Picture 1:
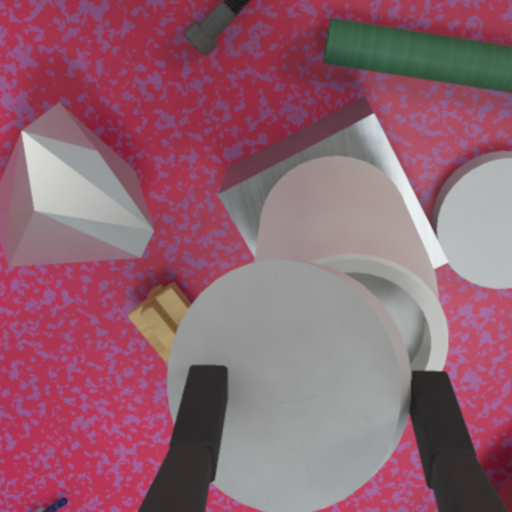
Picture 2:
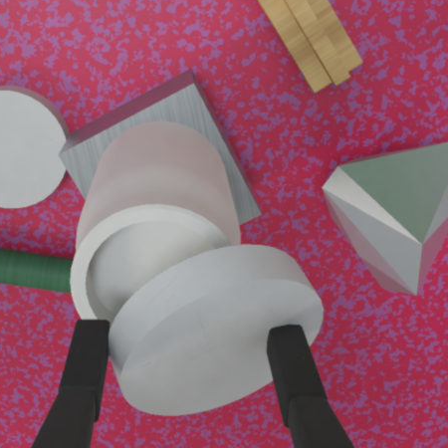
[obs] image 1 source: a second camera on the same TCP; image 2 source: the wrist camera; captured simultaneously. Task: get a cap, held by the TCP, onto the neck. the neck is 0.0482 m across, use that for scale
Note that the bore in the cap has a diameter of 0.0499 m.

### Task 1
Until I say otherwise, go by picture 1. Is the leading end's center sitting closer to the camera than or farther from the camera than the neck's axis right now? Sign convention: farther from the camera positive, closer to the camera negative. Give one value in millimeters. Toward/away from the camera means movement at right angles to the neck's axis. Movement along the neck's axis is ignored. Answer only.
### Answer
-1.2

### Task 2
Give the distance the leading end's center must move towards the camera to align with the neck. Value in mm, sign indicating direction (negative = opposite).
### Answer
-1.2

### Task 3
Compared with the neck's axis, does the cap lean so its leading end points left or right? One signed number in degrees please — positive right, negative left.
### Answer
+18

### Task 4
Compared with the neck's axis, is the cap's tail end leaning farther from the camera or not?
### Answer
no

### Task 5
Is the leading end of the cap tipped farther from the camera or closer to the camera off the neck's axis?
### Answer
farther

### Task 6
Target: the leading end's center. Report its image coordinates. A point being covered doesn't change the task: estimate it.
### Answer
[295, 379]

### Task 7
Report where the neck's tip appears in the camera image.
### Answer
[350, 346]

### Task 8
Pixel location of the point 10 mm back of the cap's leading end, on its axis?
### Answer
[278, 384]

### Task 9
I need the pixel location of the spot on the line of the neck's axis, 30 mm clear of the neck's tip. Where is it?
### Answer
[359, 416]

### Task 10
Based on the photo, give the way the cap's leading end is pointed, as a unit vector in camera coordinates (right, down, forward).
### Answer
[0.37, 0.07, 0.93]

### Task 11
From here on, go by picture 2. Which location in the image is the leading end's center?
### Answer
[207, 317]

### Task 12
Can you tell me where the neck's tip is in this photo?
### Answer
[156, 286]

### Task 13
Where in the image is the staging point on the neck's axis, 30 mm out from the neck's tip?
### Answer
[153, 346]

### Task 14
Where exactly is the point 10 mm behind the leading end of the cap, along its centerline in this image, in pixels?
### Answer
[222, 349]

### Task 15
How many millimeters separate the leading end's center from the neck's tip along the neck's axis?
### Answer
16.1 mm

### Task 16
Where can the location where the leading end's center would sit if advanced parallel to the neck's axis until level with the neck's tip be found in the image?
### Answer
[204, 287]

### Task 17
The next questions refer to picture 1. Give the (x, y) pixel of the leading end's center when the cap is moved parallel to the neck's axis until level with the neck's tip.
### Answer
[295, 345]

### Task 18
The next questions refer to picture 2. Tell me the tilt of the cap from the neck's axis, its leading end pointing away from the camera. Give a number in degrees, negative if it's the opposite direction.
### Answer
-25

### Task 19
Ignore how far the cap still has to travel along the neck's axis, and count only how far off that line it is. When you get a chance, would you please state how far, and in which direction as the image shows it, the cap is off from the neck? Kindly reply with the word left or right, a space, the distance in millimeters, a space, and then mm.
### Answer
right 13.3 mm

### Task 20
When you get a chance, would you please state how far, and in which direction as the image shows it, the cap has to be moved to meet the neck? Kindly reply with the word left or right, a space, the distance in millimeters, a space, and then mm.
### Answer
left 13.3 mm
